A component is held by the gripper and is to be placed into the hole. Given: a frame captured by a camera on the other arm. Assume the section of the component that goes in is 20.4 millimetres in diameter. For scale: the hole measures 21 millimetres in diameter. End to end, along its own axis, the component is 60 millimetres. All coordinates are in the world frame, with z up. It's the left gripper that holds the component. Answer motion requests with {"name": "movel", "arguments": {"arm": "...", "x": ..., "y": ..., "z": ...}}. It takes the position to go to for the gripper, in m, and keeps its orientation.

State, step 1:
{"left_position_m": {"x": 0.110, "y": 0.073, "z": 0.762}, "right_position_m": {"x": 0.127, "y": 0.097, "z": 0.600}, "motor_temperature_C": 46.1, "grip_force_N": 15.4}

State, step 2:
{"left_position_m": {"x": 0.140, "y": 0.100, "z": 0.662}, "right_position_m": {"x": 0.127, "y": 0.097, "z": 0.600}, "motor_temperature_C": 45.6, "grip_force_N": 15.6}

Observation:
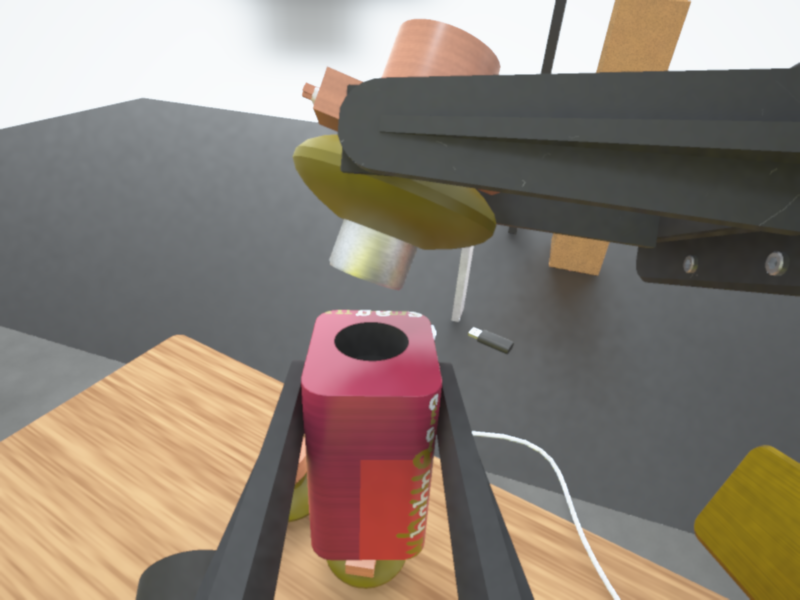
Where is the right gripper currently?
{"x": 0.127, "y": 0.097, "z": 0.600}
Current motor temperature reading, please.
45.6 C
